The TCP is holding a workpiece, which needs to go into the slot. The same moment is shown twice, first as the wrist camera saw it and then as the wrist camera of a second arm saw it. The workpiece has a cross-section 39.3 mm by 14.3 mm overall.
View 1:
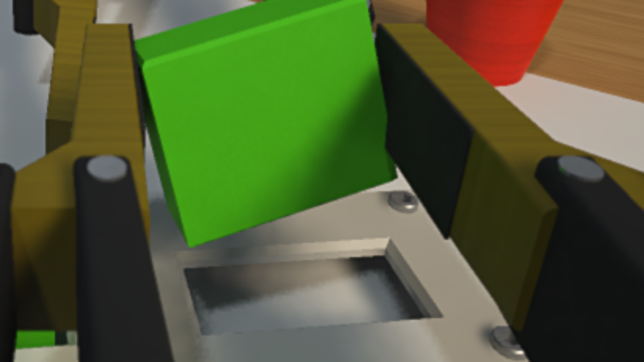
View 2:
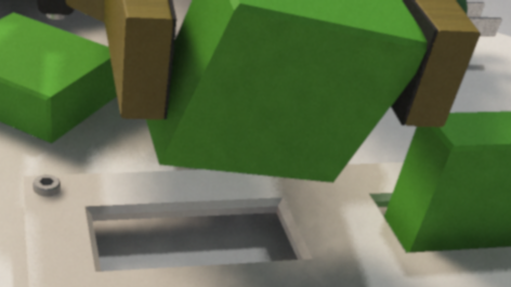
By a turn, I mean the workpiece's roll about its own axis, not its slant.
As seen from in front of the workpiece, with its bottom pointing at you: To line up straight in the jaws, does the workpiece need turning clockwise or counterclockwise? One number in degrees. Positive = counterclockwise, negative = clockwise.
+8.9
